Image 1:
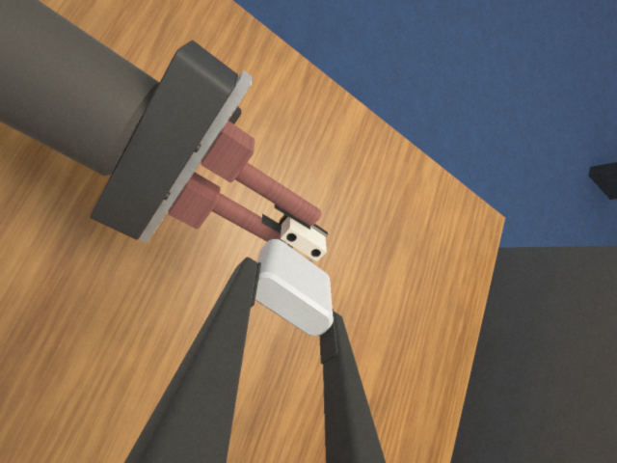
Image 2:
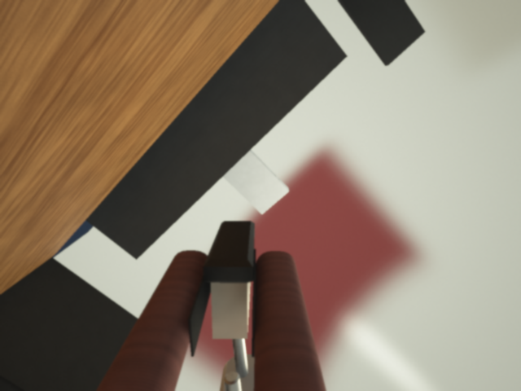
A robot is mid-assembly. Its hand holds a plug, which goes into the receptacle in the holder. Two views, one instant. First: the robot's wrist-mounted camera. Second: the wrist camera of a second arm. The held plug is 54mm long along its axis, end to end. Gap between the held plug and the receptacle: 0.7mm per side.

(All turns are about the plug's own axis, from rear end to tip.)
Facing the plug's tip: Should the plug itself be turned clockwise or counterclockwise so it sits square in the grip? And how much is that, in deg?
Counterclockwise, 2°
